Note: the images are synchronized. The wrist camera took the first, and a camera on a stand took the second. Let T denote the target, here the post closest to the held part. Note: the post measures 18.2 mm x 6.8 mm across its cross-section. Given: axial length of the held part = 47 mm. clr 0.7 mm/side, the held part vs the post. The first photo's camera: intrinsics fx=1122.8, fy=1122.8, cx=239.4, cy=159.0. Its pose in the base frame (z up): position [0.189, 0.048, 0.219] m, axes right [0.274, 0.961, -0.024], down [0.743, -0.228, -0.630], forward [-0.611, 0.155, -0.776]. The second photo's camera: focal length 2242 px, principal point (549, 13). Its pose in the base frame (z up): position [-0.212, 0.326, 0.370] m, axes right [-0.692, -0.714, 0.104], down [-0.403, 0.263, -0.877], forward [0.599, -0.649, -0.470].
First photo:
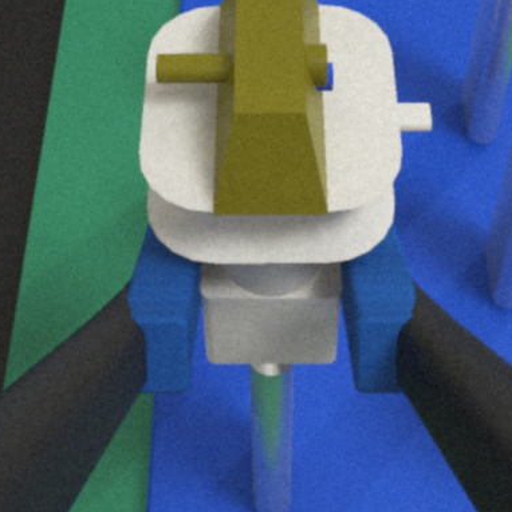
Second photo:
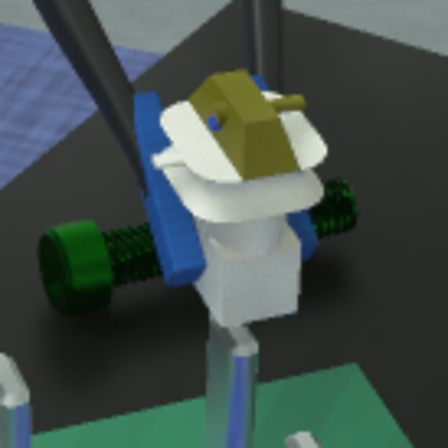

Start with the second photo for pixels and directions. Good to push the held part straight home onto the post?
Yes. It's lined up and straight, so slide it straight on.
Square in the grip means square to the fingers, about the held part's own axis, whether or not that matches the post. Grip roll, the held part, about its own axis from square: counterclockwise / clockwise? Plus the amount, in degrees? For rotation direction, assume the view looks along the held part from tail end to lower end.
0°
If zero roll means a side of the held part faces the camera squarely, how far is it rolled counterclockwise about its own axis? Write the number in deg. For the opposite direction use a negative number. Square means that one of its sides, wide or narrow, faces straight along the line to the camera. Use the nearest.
22
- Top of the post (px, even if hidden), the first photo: (271, 317)
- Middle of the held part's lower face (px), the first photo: (270, 275)
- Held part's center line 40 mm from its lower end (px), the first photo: (269, 88)
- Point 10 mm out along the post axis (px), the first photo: (270, 281)
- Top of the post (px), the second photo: (234, 325)
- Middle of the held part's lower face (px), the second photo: (236, 282)
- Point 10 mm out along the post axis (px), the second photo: (236, 288)
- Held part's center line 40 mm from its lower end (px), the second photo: (243, 126)
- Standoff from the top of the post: 11.6 mm
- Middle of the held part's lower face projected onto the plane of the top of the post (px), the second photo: (234, 325)
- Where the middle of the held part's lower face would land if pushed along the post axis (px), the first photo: (271, 317)
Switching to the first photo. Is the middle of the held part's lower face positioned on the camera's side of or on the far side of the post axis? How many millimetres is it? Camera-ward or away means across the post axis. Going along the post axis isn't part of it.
0.0 mm
